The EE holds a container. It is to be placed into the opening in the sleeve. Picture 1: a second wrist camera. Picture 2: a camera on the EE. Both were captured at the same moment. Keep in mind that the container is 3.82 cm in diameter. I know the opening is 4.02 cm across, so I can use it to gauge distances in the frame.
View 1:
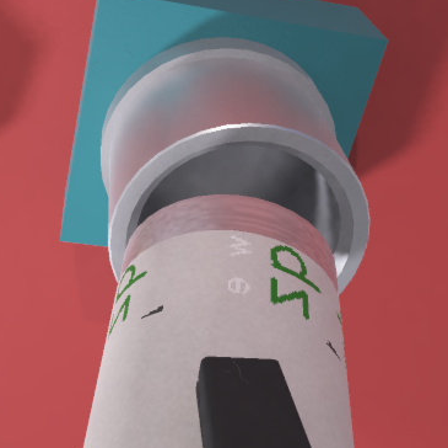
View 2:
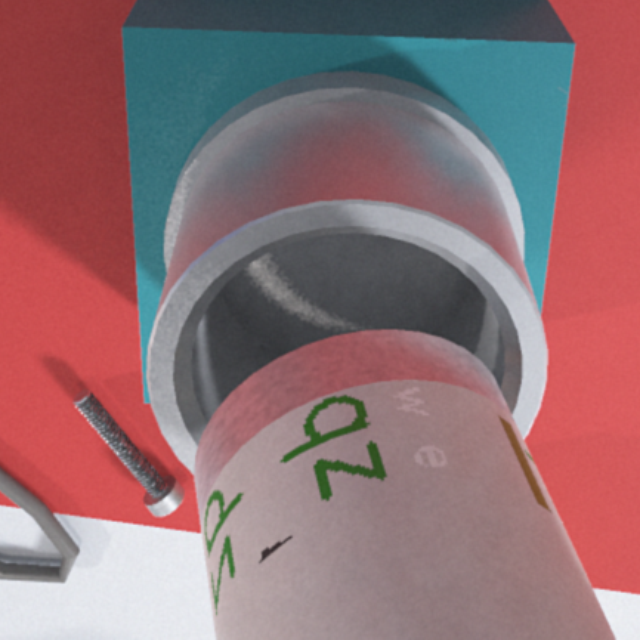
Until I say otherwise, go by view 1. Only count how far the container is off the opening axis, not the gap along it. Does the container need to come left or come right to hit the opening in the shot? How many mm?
Right, 3 mm

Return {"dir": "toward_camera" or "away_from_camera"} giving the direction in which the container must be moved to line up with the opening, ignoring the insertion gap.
{"dir": "away_from_camera"}

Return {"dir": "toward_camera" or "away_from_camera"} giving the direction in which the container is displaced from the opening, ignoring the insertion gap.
{"dir": "toward_camera"}

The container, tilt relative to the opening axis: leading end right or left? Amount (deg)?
right, 12°

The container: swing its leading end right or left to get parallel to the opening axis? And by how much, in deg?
left, 12°

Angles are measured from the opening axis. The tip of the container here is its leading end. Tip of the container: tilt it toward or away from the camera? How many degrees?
Away, 8°

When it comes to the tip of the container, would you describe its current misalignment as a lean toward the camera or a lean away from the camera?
Toward
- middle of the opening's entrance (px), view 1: [240, 242]
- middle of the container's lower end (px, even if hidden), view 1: [229, 265]
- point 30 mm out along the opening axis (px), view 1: [269, 356]
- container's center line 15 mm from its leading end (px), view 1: [225, 333]
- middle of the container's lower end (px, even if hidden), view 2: [351, 439]
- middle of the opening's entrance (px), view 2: [350, 380]
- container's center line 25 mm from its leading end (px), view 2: [402, 613]
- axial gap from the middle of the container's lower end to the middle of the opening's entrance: 8 mm
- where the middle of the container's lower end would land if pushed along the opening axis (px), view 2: [350, 401]
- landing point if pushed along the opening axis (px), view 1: [223, 240]
